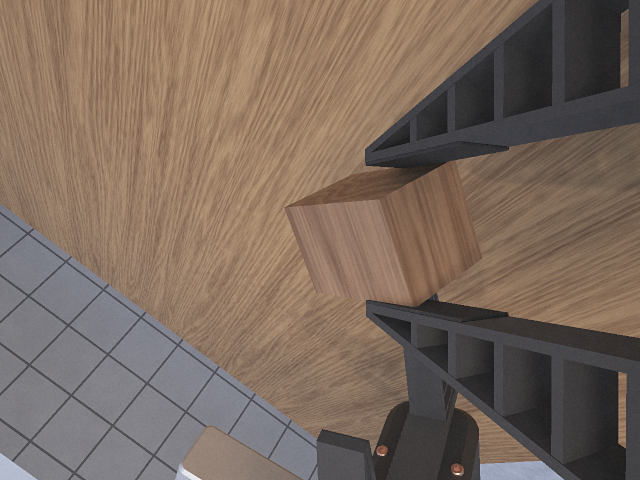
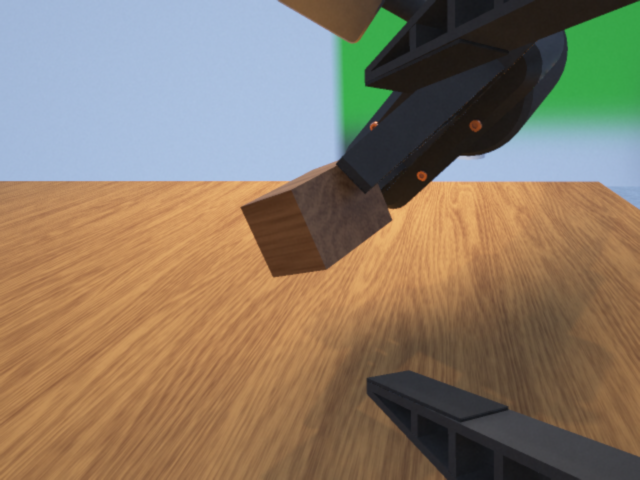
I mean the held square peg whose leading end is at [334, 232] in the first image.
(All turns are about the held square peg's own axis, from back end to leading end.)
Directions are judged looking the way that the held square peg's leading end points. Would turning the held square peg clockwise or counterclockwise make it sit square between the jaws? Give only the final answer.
Clockwise
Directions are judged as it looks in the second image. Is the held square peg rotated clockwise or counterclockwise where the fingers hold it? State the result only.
Clockwise
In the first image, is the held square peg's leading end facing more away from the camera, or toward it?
Away
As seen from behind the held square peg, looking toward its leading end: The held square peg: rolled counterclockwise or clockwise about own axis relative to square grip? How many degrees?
24° counterclockwise
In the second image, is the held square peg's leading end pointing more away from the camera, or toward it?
Toward
